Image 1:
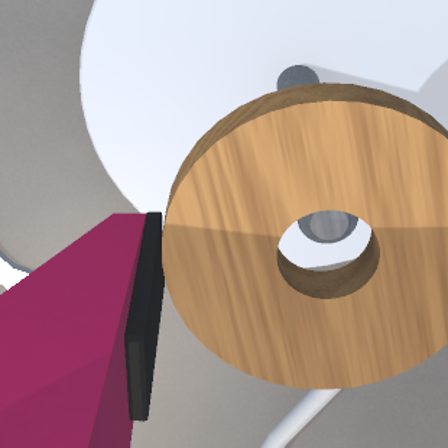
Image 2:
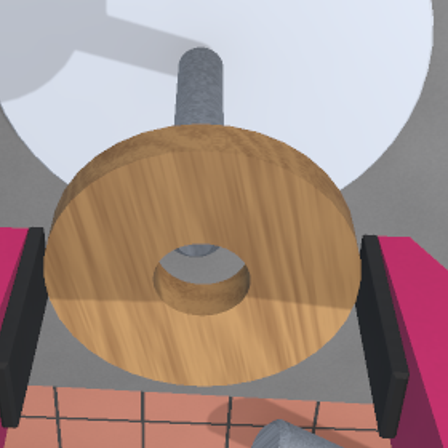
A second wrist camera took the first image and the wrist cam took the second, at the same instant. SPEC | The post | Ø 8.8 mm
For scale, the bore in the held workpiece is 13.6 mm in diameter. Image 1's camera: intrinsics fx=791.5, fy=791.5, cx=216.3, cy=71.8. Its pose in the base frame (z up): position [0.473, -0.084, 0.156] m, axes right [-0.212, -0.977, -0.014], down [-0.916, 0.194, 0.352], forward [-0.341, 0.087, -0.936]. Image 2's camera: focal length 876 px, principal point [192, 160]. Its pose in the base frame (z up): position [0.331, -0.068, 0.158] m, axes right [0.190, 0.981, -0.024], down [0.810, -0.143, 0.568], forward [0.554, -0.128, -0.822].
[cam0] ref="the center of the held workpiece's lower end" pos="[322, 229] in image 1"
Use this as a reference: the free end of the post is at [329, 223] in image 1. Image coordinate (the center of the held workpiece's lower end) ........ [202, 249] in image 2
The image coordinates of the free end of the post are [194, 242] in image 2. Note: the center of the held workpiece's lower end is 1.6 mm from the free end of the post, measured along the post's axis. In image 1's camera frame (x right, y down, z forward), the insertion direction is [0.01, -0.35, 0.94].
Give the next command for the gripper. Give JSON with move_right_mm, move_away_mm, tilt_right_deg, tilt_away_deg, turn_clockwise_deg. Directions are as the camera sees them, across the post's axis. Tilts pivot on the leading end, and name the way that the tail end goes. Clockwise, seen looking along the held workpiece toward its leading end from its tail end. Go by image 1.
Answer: {"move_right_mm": 1.1, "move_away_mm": 0.3, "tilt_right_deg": 0, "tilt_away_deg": 1, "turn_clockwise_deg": 0}
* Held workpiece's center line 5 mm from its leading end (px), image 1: [326, 249]
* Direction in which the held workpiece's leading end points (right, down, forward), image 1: [0.01, -0.34, 0.94]
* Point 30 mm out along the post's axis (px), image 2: [189, 404]
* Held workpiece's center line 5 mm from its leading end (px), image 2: [201, 273]
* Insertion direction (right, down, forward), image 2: [0.02, -0.57, 0.82]
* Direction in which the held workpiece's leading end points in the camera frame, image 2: [0.02, -0.58, 0.82]
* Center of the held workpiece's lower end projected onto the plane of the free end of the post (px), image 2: [202, 242]
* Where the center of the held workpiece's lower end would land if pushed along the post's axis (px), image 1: [321, 223]
